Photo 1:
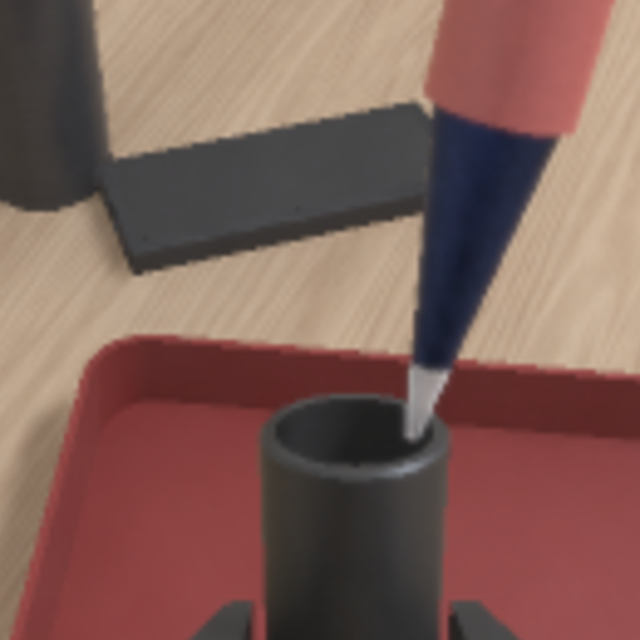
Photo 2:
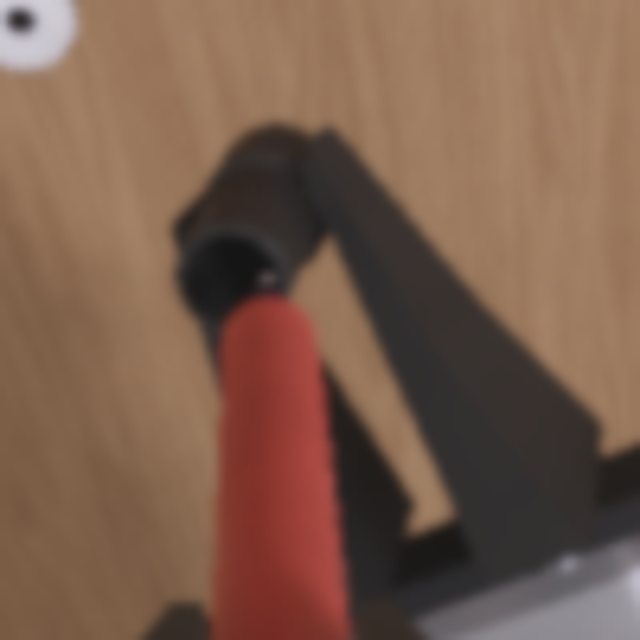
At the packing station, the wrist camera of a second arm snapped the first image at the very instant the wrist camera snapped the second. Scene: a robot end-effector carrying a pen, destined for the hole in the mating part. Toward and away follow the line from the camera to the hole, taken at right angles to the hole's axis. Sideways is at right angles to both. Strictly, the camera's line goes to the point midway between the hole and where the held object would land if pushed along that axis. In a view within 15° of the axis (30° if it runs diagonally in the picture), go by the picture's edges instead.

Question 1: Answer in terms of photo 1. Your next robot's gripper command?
Swing the pen's back end 12° left, pivoting on its leading end. Move the pen 4.6 mm left and 1.5 mm to the far side. Then slide it straight in.
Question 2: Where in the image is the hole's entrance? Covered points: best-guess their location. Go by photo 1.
[354, 430]
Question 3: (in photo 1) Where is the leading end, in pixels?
[411, 436]
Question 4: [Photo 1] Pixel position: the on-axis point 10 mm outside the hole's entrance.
[355, 310]
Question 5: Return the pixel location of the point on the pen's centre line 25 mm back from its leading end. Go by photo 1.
[498, 112]
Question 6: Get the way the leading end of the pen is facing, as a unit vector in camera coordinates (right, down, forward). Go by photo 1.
[-0.21, 0.81, 0.55]
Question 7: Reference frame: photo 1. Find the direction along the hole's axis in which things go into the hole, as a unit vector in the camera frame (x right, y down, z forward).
[0.00, 0.83, 0.56]
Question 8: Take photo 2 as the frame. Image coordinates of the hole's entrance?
[231, 282]
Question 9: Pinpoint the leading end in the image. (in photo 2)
[267, 278]
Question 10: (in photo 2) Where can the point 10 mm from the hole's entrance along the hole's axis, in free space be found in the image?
[216, 313]
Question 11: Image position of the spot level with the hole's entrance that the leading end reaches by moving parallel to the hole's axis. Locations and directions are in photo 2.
[267, 278]
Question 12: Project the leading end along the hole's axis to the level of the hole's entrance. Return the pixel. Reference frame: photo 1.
[411, 439]
